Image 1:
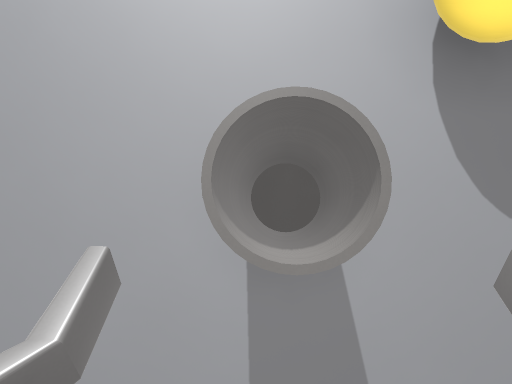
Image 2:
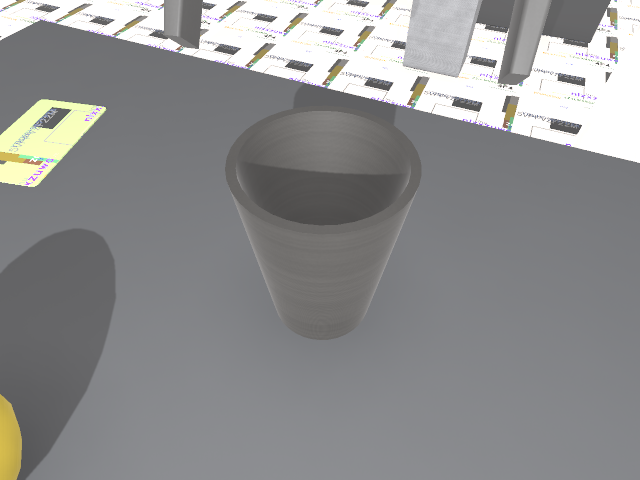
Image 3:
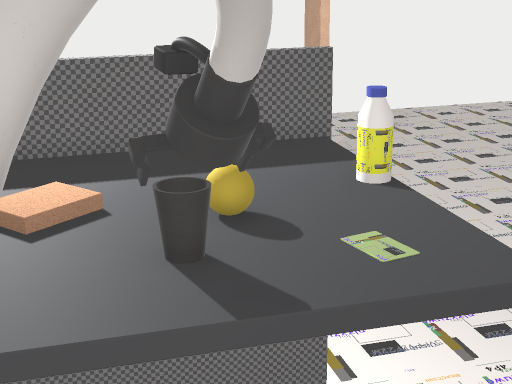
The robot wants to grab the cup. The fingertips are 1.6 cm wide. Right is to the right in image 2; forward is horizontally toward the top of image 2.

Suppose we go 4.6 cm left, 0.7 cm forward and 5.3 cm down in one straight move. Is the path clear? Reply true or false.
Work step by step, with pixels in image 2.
Path of the gripper's tip: (338, 59) to (230, 167)
Height above the table: 10.6 cm to 5.3 cm
After 4.4 cm, a finger hits the cup at (398, 151).
Answer: false
